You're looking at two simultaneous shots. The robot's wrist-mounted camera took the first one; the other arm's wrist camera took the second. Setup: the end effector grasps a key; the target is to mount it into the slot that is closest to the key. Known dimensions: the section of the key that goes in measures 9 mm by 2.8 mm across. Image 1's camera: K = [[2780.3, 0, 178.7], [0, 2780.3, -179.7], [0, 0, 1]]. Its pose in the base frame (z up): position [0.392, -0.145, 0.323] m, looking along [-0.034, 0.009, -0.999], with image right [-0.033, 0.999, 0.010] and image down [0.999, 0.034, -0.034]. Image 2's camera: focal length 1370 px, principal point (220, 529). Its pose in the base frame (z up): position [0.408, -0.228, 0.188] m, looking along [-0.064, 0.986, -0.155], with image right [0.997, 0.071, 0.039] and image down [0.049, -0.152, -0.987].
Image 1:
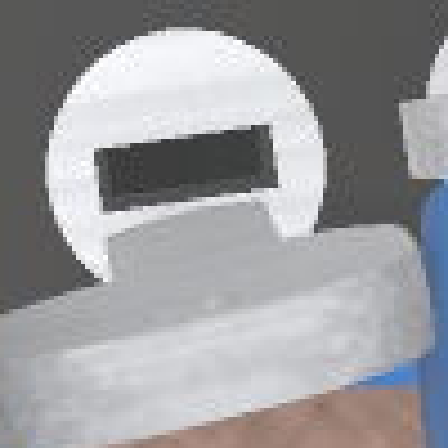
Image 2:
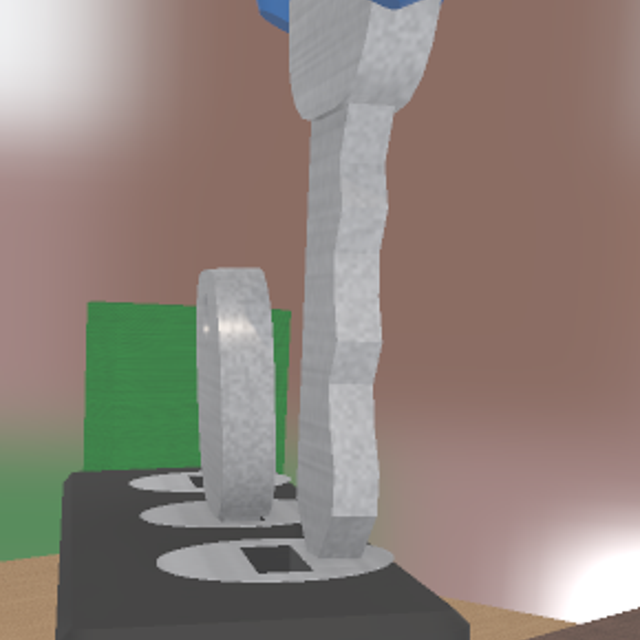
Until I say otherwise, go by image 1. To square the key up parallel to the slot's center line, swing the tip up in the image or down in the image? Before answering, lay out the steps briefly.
Tip at (185, 238)
30 mm back along its center line: (196, 314)
If it were straight, that would be at (189, 272)
The difference has a component of 42.1 px down in the image
At about 23.65 px/mm, that's 42.1 / 23.65 = 1.8 mm
Its tail end leans asin(1.8 / 30) = 3° that way, so its tip points up in the image
Final answer: Down
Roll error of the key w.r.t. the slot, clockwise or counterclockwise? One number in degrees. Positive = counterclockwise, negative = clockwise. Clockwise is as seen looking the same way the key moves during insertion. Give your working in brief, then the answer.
Across its tip, its midline runs from (160, 244) to (209, 232)
Matched to the slot, that would run from (160, 242) to (209, 234)
So it's rolled about 5° counterclockwise
Final answer: 5
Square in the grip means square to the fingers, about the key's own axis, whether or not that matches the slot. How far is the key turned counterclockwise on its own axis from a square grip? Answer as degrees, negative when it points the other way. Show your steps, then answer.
Across its tip, its midline runs from (160, 244) to (209, 232)
Square in the fingers, that would run from (159, 238) to (210, 238)
So it's rolled about 14° counterclockwise
Final answer: 14
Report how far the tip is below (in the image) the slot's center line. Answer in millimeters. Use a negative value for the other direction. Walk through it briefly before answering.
Tip at (185, 238), slot at (186, 168)
Gap along the axis ≈ 0.2 mm
Pushed straight in, it lands at (184, 238)
Its miss has a component of 69.8 px down in the image
Scale that way ≈ 18.78 px/mm
Offset = 69.8 / 18.78 = 3.7 mm
Final answer: 3.7
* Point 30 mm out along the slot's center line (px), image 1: (191, 185)
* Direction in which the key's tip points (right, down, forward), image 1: [-0.01, 0.04, 1.00]
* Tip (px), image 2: (333, 554)
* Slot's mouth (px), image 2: (274, 558)
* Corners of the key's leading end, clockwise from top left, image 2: (306, 550), (348, 550), (361, 557), (318, 557)
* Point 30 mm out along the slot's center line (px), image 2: (263, 64)
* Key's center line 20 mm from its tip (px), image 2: (348, 229)
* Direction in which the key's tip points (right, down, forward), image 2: [-0.03, 0.99, 0.15]
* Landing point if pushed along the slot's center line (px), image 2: (333, 557)
